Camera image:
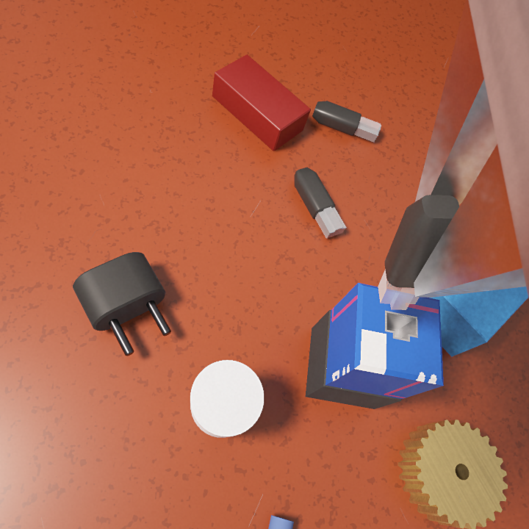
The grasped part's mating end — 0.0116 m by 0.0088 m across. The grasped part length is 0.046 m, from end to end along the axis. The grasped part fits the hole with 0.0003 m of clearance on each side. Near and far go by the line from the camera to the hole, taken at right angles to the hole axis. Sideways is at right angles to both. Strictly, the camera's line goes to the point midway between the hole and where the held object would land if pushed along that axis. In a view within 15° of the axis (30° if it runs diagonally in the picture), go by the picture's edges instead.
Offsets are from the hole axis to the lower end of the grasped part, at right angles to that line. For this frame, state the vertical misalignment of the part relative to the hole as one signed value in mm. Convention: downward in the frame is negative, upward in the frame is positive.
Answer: +9.2 mm

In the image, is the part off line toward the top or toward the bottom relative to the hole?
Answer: Toward the top

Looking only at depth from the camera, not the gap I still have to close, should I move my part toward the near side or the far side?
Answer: Toward the far side.

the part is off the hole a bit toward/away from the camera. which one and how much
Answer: toward, 10.1 mm

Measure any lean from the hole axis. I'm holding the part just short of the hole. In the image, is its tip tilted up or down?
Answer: Down

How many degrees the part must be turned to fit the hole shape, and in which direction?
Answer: 6° clockwise

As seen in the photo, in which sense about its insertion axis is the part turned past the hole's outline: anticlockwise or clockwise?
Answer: anticlockwise

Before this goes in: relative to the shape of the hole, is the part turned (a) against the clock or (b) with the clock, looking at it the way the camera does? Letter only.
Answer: a

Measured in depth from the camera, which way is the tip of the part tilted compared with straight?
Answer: Away from the camera
